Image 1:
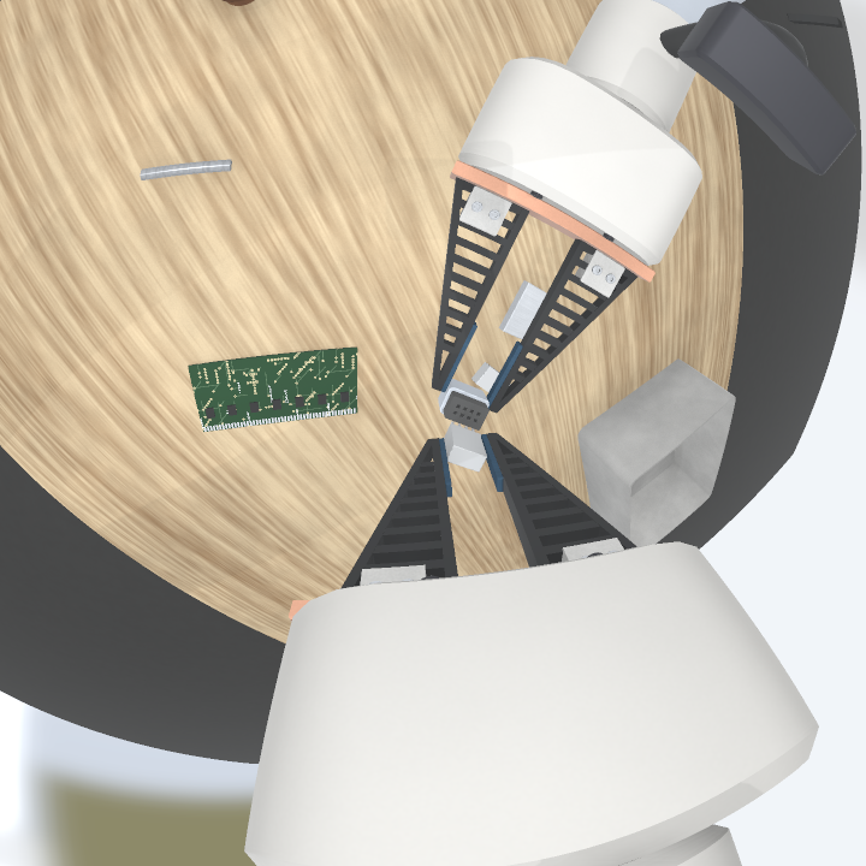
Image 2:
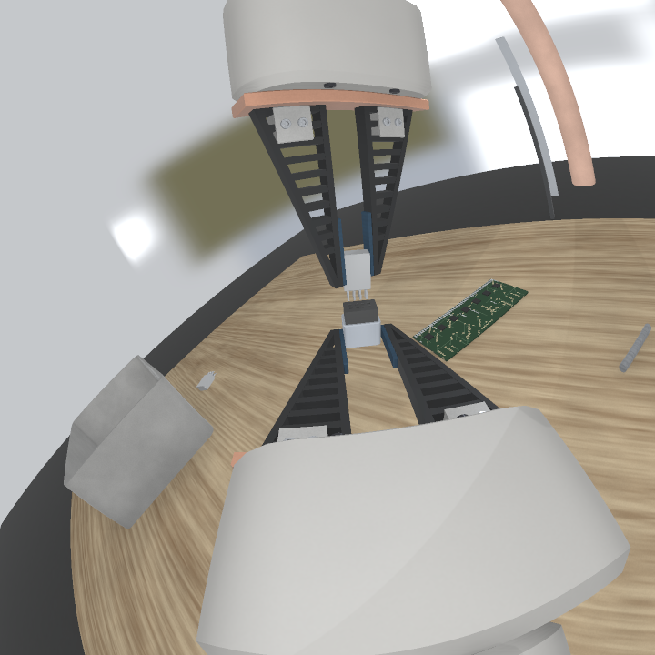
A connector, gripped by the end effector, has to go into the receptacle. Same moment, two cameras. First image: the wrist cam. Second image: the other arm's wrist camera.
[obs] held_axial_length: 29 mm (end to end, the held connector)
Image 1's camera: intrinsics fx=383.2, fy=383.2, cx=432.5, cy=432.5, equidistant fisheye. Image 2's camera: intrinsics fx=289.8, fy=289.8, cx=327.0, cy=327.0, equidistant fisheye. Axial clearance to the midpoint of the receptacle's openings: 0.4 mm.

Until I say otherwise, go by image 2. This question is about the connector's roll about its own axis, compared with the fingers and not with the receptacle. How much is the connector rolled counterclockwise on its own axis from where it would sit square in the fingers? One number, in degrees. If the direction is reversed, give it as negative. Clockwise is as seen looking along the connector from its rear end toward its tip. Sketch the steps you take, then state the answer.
Across its tip, its midline runs from (347, 299) to (366, 297)
Square in the fingers, that would run from (348, 301) to (365, 295)
So it's rolled about 26° clockwise
Final answer: -26
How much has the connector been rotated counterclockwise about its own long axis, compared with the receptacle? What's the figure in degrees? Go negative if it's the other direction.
1
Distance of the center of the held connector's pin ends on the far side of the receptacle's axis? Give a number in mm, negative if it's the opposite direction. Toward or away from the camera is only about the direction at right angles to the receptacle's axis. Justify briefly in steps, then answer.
Image 2: tip at (357, 298), receptacle at (359, 305)
Image 1: tip at (461, 429), receptacle at (467, 413)
Let g be the gap along the axis, d the offset away from image 2's camera, and s the offset to the right in image 2
s ≈ -1.4 mm
In image 2 it looks 4.3 mm out along the axis: 0.87 g + 0.5 d = 4.3
In image 1 it looks -5.0 mm across the axis (right is positive): -0.74 d - 0.67 s = -5.0
Solving: g = 0.3 mm, d = 8.0 mm
Final answer: 8.0
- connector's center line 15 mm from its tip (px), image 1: (463, 443)
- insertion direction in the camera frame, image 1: [-0.05, -0.43, 0.90]
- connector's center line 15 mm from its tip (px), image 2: (356, 274)
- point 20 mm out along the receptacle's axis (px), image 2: (358, 273)
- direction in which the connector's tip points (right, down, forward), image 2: [0.08, 0.84, 0.53]
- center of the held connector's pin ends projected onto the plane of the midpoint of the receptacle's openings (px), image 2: (357, 299)
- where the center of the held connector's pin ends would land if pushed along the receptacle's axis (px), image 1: (461, 428)
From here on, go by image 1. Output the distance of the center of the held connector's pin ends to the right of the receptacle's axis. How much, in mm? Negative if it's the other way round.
-4.8
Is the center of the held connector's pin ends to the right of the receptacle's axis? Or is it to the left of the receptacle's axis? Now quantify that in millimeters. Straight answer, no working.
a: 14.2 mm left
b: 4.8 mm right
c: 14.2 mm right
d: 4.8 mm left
d
